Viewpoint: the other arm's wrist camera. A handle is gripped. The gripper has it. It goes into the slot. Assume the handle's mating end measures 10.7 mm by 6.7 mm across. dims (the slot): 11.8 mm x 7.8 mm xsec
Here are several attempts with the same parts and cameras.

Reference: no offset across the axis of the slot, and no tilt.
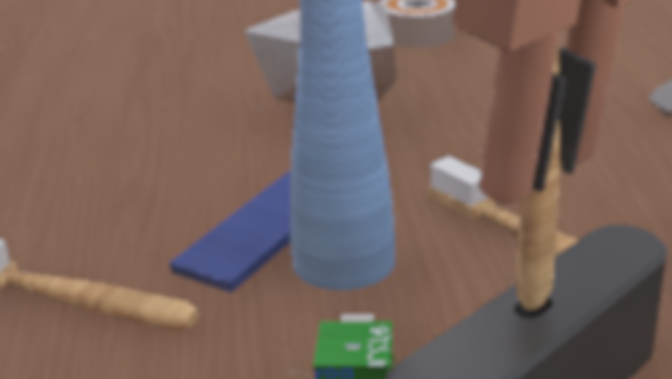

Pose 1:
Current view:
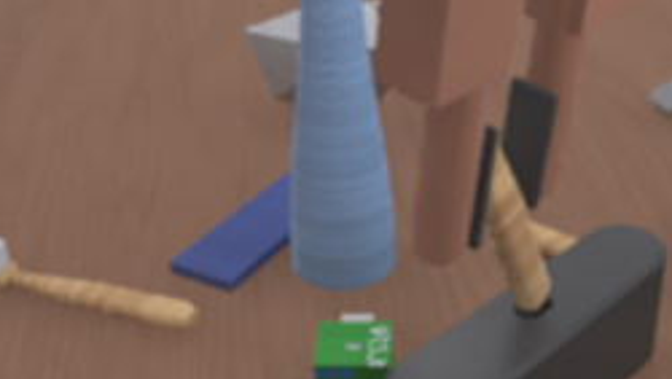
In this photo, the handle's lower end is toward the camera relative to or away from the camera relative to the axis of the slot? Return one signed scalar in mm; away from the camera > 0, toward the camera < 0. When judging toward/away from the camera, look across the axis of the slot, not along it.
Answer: 0
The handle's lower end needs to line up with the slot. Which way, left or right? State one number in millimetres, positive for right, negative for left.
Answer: 0
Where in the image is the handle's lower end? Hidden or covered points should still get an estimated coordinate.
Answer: x=534, y=301
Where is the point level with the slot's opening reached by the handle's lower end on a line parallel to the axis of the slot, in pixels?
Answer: x=534, y=305

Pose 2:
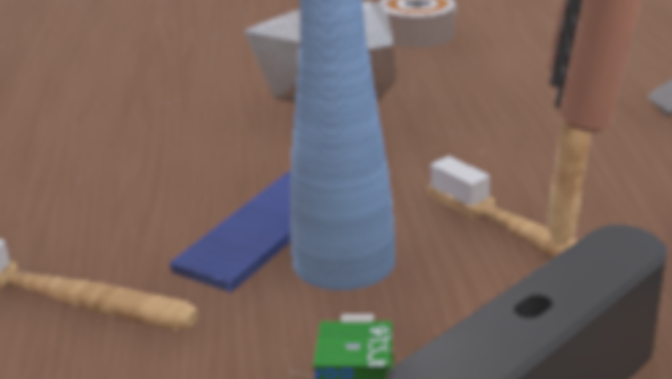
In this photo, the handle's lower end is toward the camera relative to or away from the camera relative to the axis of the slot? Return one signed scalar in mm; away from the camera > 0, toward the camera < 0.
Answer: 2
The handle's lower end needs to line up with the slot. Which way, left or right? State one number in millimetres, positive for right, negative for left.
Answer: -5
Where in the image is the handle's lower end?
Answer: x=558, y=239
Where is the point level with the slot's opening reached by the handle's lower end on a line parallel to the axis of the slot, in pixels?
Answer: x=554, y=303
